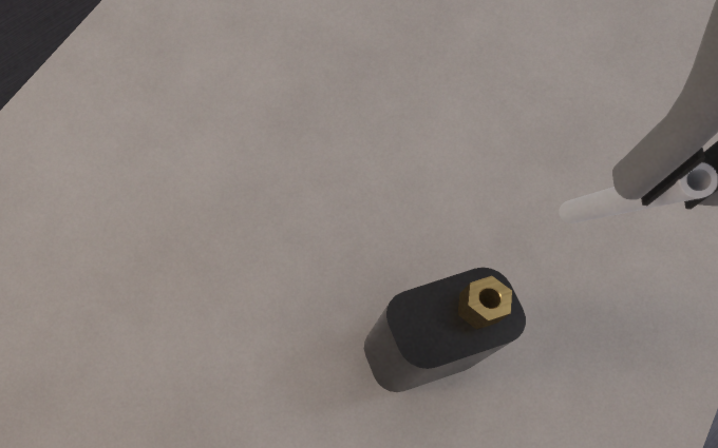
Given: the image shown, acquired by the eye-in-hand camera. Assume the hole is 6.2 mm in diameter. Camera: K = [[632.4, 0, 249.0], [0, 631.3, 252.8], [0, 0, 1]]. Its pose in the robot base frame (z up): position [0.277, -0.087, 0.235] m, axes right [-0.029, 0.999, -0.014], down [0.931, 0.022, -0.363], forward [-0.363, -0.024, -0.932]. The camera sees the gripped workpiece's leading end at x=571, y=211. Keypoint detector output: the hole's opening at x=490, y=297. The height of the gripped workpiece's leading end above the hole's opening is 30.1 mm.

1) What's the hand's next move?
Swing the gripped workpiece's tail end 8 deg right and 20 deg up in the image, pivoting on its tip. Move the gripped workpiece 0.0125 m left and 0.0139 m down in the image. Then guide it straight in.

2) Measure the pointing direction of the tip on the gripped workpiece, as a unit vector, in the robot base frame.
[-0.34, 0.13, -0.93]

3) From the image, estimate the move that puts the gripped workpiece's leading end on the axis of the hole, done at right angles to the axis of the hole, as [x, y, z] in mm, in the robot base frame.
[14.2, -12.1, 0.0]

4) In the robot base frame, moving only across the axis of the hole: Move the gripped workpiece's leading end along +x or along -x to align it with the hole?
+x
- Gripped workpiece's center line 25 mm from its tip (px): x=611, y=201
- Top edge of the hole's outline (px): x=488, y=287
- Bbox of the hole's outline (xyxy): [479, 287, 500, 308]
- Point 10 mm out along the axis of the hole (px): x=502, y=287
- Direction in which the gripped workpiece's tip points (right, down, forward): [0.15, 0.02, 0.99]
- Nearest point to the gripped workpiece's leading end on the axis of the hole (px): x=531, y=262
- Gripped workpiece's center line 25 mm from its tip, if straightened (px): x=623, y=163
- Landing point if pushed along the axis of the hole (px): x=525, y=253
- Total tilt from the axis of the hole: 21 deg
